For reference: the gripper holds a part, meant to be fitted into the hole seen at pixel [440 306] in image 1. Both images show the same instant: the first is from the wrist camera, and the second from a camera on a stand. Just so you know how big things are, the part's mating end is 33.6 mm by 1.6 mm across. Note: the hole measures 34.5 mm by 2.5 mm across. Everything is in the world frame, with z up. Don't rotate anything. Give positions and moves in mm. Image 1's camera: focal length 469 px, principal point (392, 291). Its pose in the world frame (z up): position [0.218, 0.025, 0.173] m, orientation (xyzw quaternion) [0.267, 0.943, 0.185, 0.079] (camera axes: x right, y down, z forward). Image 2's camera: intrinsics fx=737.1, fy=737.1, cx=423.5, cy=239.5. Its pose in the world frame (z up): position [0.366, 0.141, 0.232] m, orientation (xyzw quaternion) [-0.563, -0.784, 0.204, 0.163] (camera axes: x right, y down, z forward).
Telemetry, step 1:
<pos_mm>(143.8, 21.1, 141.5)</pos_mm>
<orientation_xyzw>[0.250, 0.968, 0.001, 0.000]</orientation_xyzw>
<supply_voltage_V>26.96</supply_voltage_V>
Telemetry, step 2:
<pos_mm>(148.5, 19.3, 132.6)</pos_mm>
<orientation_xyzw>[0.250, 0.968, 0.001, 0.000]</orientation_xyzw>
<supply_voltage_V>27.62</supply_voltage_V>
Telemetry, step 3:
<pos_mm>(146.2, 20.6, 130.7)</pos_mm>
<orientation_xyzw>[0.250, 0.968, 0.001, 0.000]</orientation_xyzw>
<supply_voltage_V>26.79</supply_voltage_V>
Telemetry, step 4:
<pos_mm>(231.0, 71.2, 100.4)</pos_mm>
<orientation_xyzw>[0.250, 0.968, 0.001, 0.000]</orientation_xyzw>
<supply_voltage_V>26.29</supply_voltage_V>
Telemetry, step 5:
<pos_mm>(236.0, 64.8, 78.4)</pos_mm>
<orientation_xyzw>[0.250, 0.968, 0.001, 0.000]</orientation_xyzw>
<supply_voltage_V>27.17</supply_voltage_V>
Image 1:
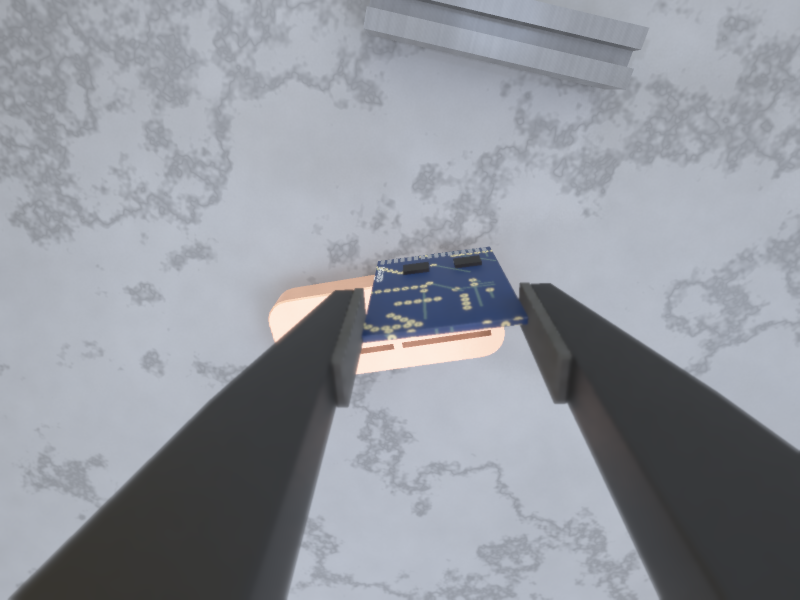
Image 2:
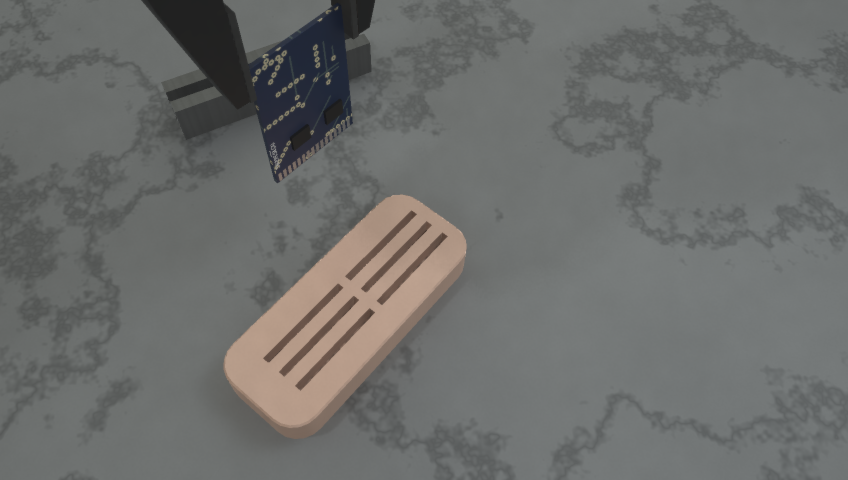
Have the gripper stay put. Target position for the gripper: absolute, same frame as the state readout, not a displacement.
(236.0, 64.8, 78.4)

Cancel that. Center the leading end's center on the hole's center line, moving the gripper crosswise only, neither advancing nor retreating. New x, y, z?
(247.5, 91.5, 78.4)
